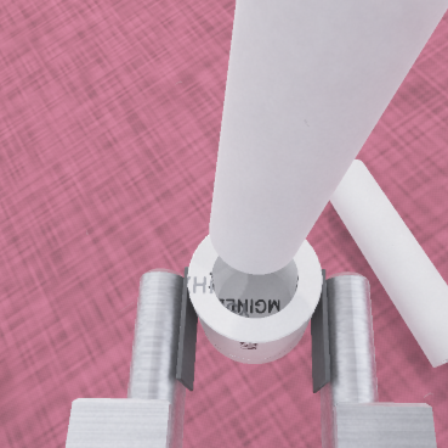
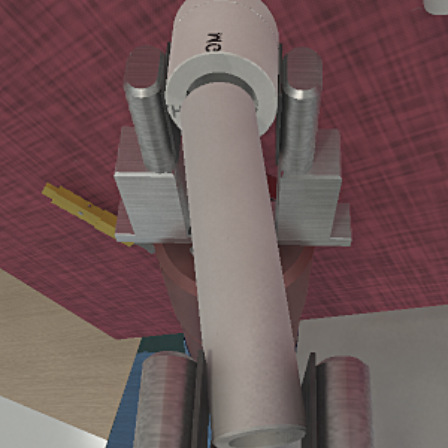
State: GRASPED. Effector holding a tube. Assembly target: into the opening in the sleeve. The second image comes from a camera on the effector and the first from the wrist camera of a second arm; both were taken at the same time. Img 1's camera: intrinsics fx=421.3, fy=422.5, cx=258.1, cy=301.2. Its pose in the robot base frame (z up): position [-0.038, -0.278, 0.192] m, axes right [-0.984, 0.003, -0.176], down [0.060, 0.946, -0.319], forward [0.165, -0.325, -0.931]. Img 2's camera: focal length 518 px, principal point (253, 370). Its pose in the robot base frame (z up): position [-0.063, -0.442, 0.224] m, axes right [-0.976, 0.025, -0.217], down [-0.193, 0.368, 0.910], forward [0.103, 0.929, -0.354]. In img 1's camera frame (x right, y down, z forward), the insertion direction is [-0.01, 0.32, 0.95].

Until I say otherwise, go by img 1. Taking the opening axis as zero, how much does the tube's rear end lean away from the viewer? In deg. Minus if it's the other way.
-1
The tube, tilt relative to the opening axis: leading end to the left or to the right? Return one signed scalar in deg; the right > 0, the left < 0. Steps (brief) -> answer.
Leading end at (255, 231)
50 mm back along its center line: (315, 59)
If it were straight, that would be at (258, 47)
The difference has a component of 57.7 px to the right
At about 7.6 px/mm, that's 57.7 / 7.6 = 7.6 mm
Its rear end leans asin(7.6 / 50) = 9° that way, so its leading end points to the left
So: -9
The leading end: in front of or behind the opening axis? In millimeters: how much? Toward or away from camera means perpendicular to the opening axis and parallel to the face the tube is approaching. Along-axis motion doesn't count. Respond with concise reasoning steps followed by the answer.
Img 1: leading end at (255, 231), opening at (255, 276)
Img 2: leading end at (217, 114), opening at (221, 104)
Let g be the gap along the axis, d the offset away from img 1's camera, and s the offset to the right in img 1
s ≈ -0.1 mm
In img 1 it looks 11.0 mm out along the axis: 0.38 g + 0.92 d = 11.0
In img 2 it looks 2.8 mm out along the axis: 0.66 g - 0.74 d - 0.09 s = 2.8
Solving: g = 12.1 mm, d = 7.0 mm
So: behind, 7.0 mm
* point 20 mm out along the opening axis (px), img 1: (255, 241)
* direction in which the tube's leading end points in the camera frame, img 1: [-0.17, 0.30, 0.94]
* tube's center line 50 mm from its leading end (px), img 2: (236, 259)
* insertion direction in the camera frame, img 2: [0.03, -0.93, 0.37]
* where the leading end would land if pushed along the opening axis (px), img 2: (219, 85)
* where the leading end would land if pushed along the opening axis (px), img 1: (255, 252)
